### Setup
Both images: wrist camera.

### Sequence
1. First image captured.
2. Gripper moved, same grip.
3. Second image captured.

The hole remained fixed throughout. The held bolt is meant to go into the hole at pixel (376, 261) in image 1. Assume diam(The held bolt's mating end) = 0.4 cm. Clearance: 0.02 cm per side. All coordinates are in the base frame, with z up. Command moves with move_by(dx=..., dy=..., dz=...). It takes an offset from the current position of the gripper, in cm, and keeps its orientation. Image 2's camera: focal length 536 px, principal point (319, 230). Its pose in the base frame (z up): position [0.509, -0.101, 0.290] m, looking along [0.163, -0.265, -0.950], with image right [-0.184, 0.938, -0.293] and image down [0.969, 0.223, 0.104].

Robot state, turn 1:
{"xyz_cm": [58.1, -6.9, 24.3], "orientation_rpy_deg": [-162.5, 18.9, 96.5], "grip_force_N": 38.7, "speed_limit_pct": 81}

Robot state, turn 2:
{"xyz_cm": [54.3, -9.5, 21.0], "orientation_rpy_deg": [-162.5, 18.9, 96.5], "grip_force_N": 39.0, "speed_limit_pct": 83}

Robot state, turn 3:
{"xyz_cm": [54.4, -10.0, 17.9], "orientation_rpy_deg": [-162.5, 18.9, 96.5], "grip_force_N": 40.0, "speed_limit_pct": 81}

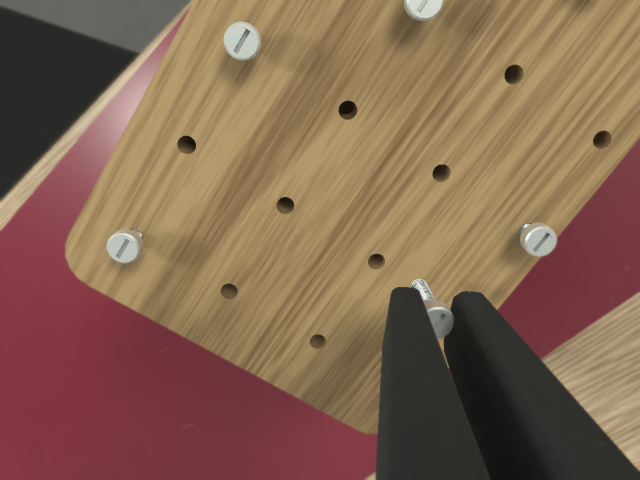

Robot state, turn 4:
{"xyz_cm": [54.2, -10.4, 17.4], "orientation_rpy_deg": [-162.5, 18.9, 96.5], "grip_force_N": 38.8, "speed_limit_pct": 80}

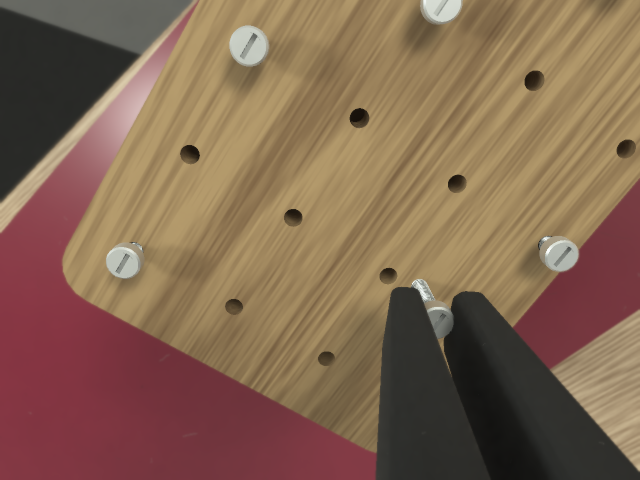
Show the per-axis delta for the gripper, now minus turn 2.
[-0.1, -0.9, -3.6]
